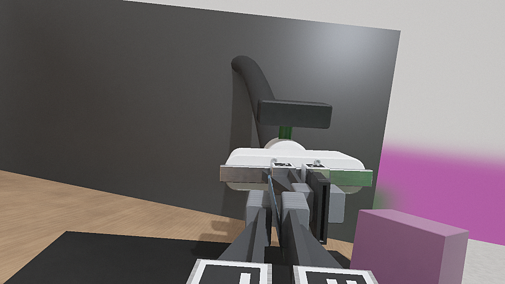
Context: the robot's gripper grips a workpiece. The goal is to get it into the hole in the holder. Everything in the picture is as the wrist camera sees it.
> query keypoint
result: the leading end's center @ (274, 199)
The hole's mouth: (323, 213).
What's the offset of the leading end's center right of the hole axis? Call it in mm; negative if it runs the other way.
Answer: -19.6
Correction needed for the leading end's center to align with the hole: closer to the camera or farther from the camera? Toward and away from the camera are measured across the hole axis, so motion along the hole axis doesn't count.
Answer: Farther
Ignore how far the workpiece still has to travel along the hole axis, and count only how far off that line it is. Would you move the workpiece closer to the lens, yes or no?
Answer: No
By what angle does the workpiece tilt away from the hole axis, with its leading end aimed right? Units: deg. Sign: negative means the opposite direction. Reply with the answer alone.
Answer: 0.0
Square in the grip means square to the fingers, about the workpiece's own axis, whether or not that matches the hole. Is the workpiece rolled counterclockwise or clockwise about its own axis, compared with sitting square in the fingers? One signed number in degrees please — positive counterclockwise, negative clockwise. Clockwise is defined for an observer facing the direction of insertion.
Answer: 14.5
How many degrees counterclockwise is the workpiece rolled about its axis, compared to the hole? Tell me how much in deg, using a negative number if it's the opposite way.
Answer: 14.5
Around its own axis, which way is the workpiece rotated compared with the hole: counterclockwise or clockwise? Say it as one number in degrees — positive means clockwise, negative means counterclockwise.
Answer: -14.5
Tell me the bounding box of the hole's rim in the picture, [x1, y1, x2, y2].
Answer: [319, 185, 326, 241]
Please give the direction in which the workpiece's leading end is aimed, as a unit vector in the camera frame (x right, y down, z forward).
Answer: [0.06, -0.09, 0.99]
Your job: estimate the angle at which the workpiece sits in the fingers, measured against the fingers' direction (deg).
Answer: 4.0
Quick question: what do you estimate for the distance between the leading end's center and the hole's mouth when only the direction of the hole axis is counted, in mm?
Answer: 0.2
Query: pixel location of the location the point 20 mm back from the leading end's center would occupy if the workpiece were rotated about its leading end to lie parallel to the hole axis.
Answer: (275, 215)
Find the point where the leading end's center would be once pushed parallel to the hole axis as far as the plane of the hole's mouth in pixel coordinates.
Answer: (274, 199)
